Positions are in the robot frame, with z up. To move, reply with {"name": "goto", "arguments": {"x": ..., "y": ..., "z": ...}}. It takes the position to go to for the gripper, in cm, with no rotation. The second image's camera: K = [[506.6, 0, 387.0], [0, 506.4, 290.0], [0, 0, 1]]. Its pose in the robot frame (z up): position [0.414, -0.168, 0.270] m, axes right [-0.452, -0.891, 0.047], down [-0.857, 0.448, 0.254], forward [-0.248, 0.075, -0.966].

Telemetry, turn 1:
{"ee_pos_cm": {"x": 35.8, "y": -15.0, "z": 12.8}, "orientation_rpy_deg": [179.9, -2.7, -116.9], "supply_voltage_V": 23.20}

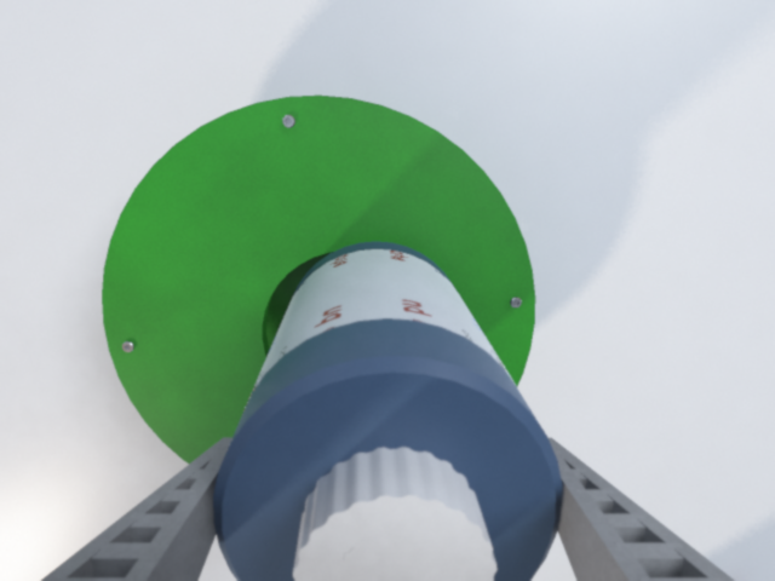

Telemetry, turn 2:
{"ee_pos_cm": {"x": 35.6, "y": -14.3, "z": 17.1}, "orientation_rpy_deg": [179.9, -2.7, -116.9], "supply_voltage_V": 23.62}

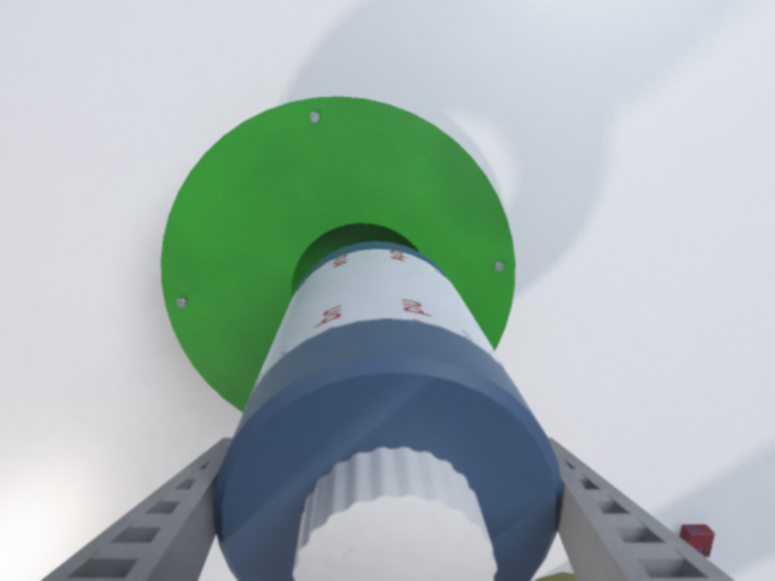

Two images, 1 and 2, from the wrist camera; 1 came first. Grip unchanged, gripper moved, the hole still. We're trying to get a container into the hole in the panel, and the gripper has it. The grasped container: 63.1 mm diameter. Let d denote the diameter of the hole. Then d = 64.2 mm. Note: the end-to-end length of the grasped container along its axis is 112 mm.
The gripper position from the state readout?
{"x": 35.6, "y": -14.3, "z": 17.1}
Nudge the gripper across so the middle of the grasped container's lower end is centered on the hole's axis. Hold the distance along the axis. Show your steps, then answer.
Now at {"x": 35.6, "y": -14.3, "z": 17.1}
Move by {"x": 0.2, "y": 0.5, "z": 0.0}
x: 35.6 + 0.2 = 35.8
y: -14.3 + 0.5 = -13.8
z: 17.1 + 0.0 = 17.1
Final answer: {"name": "goto", "arguments": {"x": 35.8, "y": -13.8, "z": 17.1}}
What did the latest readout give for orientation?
[179.9, -2.7, -116.9]
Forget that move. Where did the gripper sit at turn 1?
{"x": 35.8, "y": -15.0, "z": 12.8}
